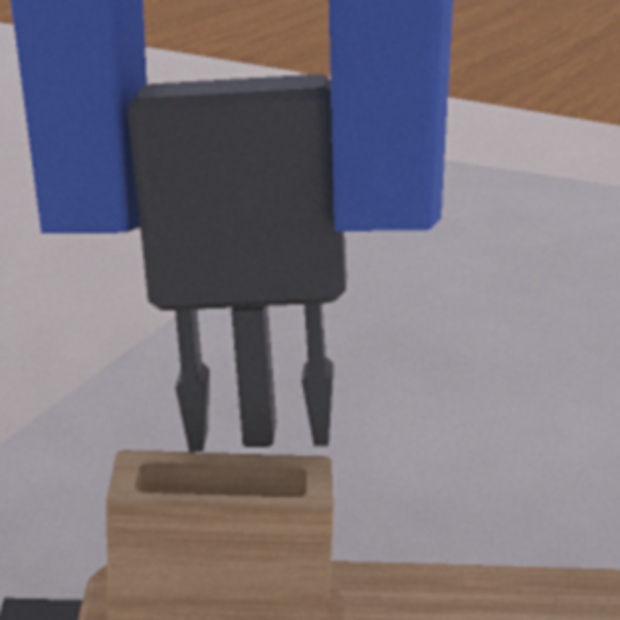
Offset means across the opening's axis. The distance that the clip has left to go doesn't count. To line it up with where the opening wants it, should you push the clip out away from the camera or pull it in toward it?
Pull in
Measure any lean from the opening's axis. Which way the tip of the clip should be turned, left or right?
It should be turned to the left.
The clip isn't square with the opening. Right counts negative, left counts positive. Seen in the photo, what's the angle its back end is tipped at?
6°
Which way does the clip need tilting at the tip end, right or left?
Left
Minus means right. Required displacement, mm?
4.0 mm
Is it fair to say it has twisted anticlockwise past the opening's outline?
No
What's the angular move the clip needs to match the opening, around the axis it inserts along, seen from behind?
3 degrees counterclockwise
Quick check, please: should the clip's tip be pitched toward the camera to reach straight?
No
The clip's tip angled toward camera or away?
toward
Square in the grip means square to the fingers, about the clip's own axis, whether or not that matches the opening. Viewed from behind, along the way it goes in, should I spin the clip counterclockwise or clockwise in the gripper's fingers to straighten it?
clockwise
